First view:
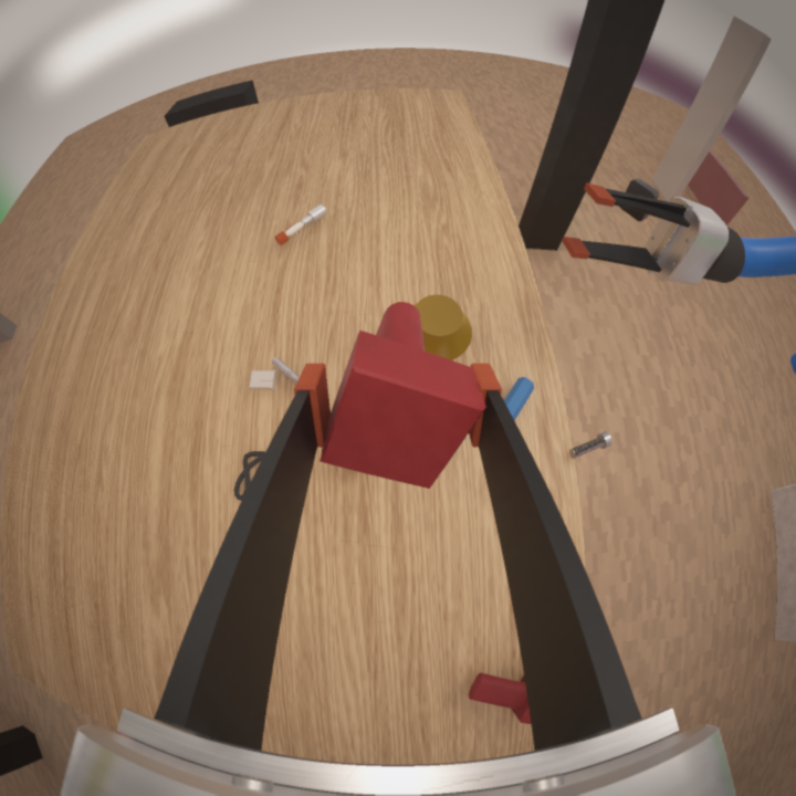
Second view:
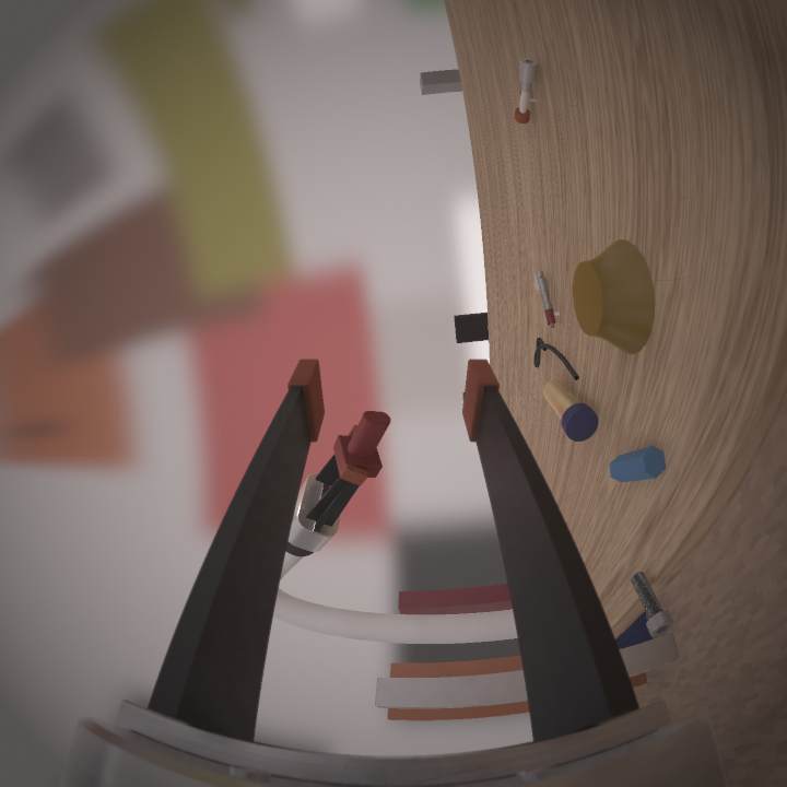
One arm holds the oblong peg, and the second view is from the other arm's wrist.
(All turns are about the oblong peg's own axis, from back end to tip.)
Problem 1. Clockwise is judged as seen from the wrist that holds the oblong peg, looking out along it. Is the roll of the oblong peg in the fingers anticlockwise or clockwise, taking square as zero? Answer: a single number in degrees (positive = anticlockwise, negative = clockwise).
-21

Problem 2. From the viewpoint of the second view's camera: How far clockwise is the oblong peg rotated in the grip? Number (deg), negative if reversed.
-21

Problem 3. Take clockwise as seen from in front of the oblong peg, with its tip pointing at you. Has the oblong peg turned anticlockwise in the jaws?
Yes

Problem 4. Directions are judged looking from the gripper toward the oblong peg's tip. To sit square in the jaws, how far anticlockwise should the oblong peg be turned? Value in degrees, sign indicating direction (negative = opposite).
21
